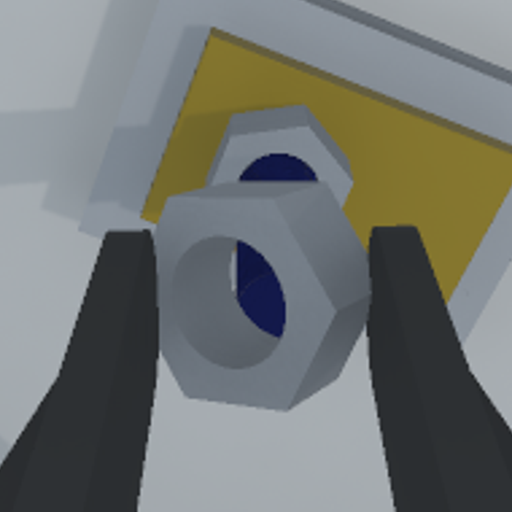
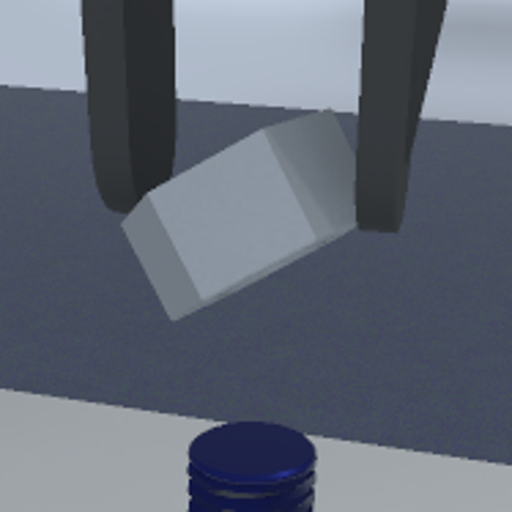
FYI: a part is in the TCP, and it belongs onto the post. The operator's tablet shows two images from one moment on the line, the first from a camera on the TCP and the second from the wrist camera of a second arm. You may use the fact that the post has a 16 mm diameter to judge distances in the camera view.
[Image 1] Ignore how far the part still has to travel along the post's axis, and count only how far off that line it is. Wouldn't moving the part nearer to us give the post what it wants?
No

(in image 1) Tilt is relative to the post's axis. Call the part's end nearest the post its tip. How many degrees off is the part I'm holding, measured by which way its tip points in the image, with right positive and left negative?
31°

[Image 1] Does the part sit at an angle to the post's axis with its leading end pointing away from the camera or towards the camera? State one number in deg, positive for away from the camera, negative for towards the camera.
15

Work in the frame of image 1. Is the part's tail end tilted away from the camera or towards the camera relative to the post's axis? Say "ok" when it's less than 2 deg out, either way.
Towards
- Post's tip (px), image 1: [285, 317]
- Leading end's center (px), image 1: [283, 279]
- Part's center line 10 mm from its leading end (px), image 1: [242, 296]
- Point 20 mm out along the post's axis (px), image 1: [289, 390]
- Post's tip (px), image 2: [252, 447]
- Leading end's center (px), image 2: [274, 268]
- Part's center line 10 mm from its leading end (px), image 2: [237, 194]
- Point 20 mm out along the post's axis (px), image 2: [253, 285]
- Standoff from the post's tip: 17.3 mm
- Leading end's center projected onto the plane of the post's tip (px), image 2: [272, 396]
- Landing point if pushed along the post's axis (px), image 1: [280, 224]

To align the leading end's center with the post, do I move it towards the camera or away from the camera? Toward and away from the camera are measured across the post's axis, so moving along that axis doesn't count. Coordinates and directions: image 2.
Towards
